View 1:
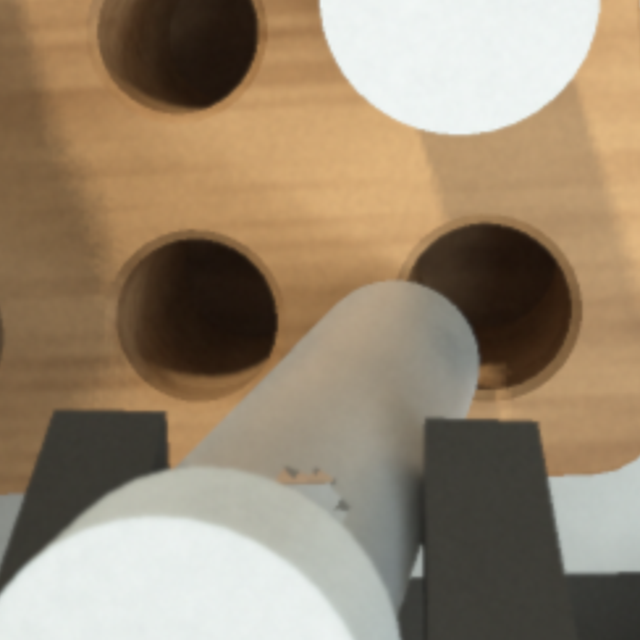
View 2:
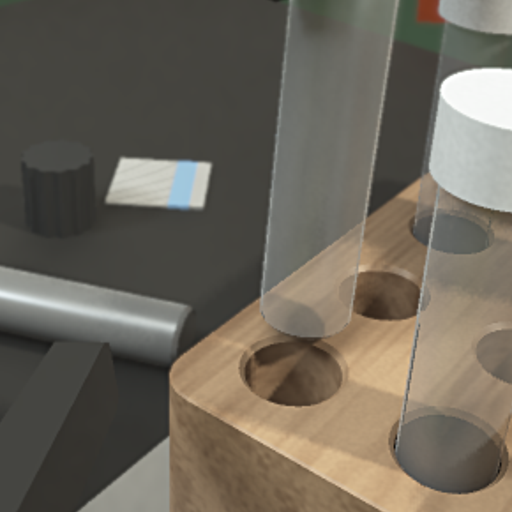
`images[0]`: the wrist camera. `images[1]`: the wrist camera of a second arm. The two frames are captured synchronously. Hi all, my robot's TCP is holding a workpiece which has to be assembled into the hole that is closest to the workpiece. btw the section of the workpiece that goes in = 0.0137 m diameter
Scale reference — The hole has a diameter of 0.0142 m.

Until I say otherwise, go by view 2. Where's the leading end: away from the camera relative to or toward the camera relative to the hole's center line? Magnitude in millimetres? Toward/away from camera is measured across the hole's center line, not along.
away, 8.4 mm
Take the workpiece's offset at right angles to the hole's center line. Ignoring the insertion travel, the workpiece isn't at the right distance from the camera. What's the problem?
It's too far from the camera.
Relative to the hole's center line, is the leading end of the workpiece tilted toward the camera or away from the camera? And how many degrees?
toward, 2.5°
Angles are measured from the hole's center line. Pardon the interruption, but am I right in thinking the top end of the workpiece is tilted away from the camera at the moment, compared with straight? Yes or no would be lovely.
Yes
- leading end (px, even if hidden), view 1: (397, 361)
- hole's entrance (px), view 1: (486, 307)
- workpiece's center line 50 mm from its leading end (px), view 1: (313, 495)
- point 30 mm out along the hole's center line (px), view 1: (486, 363)
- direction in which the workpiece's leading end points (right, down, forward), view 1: [0.20, -0.02, 0.98]
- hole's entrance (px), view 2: (294, 368)
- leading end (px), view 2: (304, 315)
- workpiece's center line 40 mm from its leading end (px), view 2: (336, 63)
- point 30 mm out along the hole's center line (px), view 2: (309, 186)
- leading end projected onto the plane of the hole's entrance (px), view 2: (303, 332)
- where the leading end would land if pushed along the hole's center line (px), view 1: (398, 355)
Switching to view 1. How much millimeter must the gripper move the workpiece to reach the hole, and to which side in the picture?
7.4 mm to the right
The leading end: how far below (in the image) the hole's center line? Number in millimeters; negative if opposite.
4.2
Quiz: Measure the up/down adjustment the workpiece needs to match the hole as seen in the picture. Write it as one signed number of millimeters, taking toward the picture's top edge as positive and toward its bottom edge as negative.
+4.2 mm
